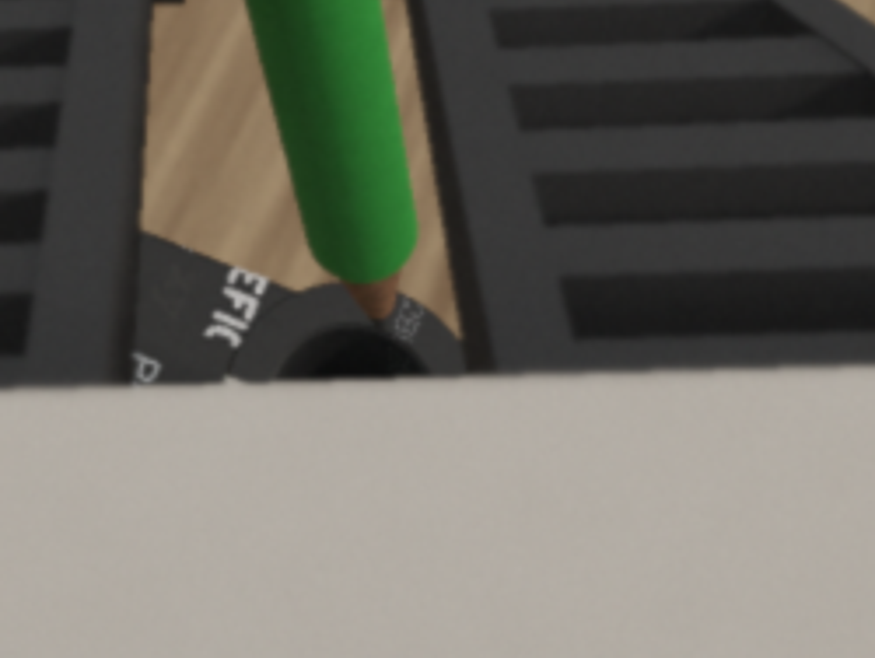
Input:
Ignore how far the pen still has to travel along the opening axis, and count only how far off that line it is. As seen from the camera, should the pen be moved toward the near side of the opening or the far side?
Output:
near
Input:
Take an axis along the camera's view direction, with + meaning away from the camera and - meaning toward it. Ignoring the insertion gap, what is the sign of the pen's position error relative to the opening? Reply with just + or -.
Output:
+
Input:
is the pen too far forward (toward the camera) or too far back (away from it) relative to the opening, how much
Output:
too far back, 4 mm
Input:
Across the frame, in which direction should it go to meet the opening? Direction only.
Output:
left
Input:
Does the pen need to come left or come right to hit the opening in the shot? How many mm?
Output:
Left, 2 mm
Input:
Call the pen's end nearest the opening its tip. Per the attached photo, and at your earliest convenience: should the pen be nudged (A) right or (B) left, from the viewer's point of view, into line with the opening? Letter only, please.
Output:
B
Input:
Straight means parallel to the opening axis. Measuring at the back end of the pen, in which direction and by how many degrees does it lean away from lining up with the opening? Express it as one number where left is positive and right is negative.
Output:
+6°
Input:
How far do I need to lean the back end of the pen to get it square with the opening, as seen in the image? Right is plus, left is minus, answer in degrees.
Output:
6°
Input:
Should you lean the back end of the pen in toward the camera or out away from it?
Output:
toward
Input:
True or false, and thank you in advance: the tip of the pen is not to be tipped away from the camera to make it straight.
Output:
False
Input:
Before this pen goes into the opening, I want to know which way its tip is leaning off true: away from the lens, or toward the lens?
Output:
Toward the lens
